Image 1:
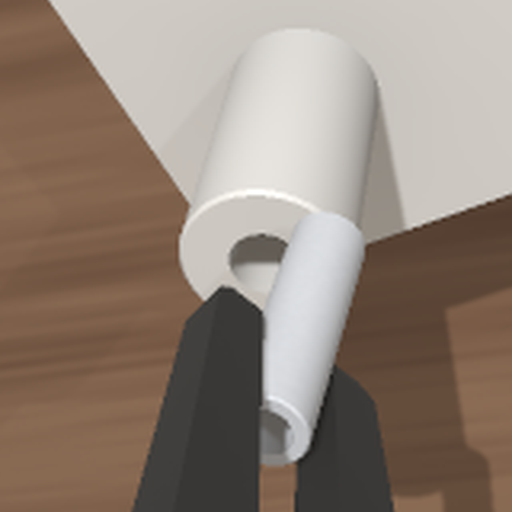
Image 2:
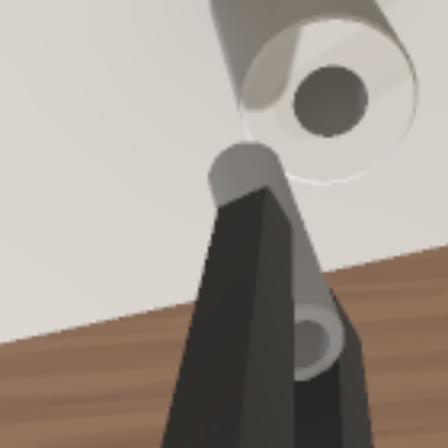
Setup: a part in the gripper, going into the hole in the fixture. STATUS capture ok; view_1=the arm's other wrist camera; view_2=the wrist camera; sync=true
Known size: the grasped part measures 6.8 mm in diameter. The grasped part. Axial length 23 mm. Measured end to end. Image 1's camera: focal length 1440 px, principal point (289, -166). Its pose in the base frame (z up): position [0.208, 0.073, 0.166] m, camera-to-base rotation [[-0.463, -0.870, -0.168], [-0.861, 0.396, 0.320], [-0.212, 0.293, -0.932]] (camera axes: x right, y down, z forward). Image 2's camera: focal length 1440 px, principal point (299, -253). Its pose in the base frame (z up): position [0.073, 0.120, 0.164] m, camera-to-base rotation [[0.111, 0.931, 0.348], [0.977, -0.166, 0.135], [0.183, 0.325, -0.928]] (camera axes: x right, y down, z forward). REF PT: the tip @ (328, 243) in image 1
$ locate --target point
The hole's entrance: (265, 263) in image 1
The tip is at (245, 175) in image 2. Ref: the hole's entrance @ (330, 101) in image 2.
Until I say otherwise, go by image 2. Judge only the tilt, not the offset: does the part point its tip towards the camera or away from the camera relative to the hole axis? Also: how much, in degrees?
Towards, 6°
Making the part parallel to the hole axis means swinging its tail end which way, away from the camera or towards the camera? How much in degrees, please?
Towards, 6°
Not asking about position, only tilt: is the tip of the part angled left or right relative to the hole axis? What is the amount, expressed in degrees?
Left, 1°
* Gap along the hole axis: 0.0047 m
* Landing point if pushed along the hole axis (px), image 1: (334, 209)
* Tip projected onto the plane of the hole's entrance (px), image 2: (238, 151)
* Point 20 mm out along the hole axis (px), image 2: (377, 206)
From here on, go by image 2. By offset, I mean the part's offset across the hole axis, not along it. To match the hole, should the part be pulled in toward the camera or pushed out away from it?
Pulled in
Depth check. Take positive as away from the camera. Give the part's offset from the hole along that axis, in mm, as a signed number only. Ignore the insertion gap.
+1.4
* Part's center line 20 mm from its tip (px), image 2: (292, 317)
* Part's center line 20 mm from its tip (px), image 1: (276, 402)
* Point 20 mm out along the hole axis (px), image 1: (227, 429)
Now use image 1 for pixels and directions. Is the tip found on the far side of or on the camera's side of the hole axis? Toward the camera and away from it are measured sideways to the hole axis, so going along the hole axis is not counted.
Camera's side
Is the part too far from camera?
No
